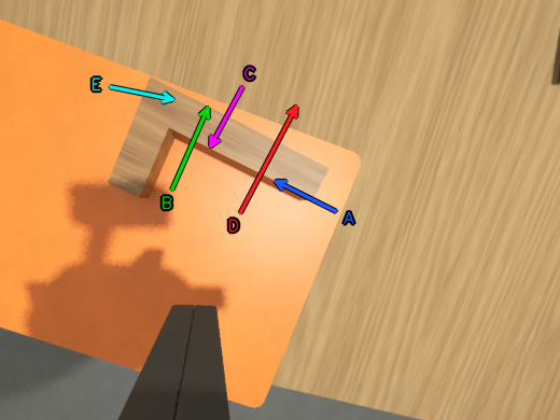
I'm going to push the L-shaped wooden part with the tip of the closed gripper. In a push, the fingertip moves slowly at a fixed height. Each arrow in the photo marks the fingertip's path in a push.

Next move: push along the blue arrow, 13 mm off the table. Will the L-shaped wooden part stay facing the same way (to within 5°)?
Yes.
